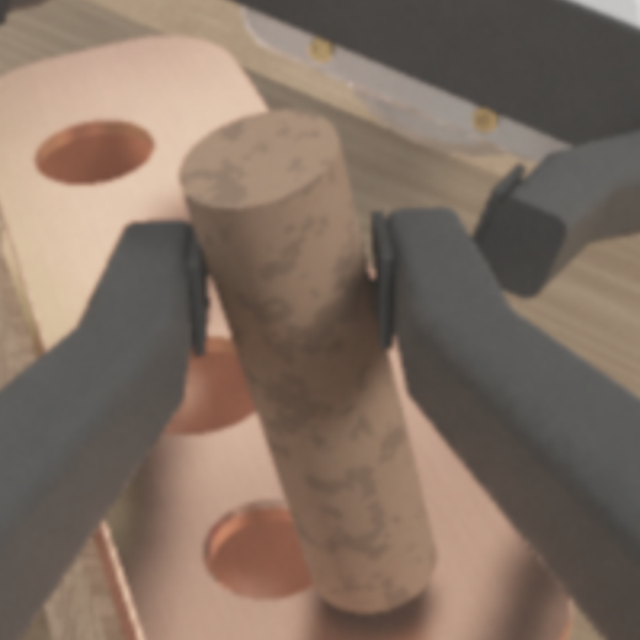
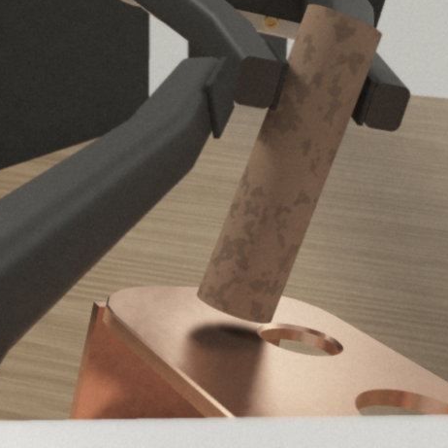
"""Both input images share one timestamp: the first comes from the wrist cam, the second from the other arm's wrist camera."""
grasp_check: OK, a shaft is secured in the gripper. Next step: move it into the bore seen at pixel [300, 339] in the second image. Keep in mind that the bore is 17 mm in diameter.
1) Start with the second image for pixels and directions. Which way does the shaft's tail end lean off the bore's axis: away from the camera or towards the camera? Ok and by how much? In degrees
away, 4 deg
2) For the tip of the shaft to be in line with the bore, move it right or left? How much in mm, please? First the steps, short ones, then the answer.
Tip at (234, 307), bore at (300, 339)
Gap along the axis ≈ 3.2 mm
Pushed straight in, it lands at (230, 321)
Its miss has a component of 71.5 px left
Scale that way ≈ 4.76 px/mm
Offset = 71.5 / 4.76 = 15.0 mm
Answer: right, 15.0 mm
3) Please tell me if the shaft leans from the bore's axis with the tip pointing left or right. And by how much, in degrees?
left, 8 deg
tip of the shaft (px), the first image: (372, 561)
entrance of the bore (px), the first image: (270, 547)
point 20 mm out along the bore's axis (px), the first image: (258, 441)
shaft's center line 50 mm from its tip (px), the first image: (288, 267)
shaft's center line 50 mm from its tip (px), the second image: (320, 85)
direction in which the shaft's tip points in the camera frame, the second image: [-0.36, 0.93, 0.01]
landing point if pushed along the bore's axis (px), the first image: (373, 577)
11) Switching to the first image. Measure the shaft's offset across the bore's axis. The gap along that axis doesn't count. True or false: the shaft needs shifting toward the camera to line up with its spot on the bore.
False
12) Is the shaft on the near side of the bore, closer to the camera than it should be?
Yes
